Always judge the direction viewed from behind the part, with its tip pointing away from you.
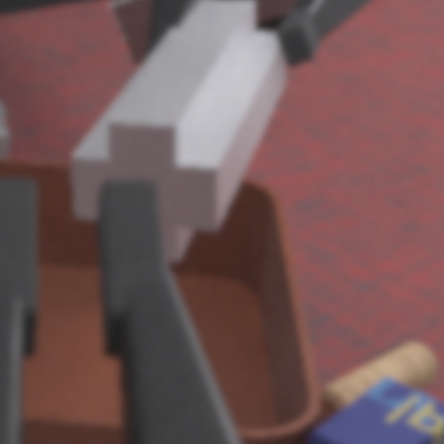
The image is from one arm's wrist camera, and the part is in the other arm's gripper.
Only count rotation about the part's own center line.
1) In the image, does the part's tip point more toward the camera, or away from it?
toward

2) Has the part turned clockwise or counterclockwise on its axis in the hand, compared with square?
counterclockwise

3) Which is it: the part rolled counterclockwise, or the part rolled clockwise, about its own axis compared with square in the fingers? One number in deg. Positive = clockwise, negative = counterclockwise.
-22
